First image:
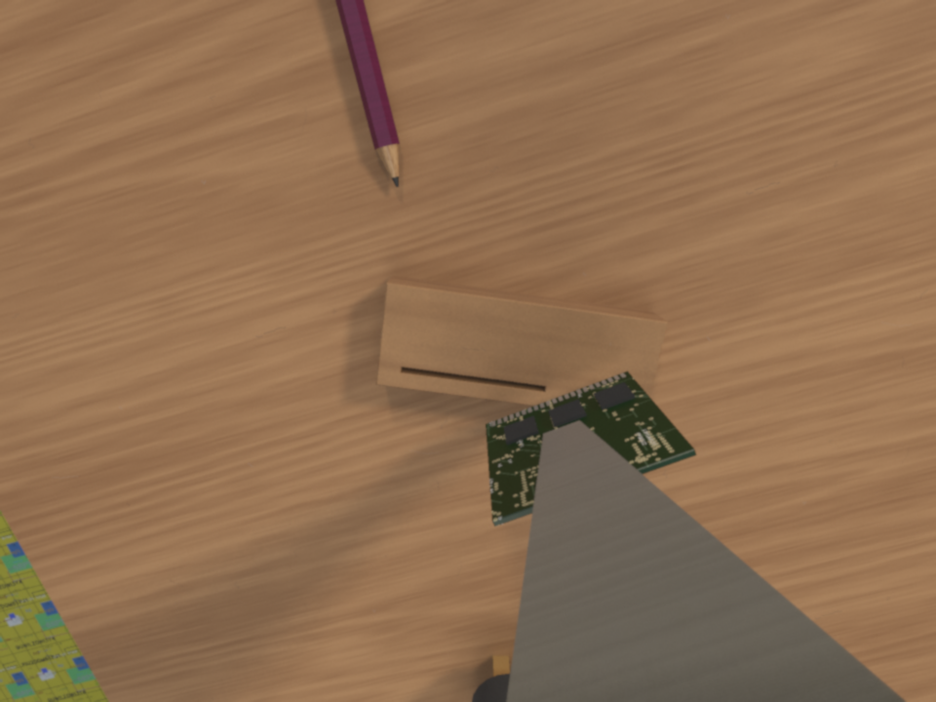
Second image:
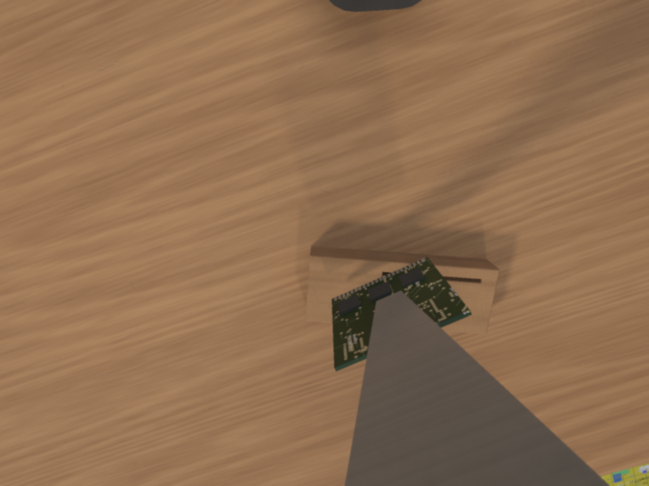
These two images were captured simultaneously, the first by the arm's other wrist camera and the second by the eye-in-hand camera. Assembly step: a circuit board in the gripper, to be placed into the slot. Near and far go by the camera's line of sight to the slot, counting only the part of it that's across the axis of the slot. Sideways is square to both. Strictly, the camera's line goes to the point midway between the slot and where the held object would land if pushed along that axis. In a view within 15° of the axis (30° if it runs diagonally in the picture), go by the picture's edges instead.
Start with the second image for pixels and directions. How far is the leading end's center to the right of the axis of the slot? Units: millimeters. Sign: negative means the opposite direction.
-21
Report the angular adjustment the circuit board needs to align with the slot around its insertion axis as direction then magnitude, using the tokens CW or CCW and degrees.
CW 30
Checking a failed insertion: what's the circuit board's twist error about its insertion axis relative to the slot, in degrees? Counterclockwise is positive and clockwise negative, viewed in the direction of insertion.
30°
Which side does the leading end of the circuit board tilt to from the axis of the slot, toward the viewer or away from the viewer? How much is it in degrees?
0 degrees
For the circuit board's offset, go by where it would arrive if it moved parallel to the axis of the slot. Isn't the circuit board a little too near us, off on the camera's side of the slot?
Yes
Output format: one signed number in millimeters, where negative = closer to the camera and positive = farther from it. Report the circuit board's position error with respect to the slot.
-15
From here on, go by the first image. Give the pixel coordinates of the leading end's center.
x=556, y=399
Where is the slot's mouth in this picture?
x=473, y=379
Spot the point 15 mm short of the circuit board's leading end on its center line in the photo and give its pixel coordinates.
x=563, y=418
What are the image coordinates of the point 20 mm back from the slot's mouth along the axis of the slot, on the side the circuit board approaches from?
x=473, y=401
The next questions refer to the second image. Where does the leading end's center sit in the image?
x=379, y=279
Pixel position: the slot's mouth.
x=432, y=277
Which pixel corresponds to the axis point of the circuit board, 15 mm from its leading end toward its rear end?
x=383, y=292
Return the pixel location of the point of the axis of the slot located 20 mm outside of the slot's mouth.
x=443, y=293
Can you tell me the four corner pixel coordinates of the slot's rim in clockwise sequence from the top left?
x=382, y=271, x=481, y=279, x=481, y=283, x=382, y=275
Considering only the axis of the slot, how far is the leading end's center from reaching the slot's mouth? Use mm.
8 mm
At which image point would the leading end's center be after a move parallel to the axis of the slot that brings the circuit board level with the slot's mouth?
x=377, y=273
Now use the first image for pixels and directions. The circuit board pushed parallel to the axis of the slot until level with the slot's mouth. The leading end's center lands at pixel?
x=552, y=390
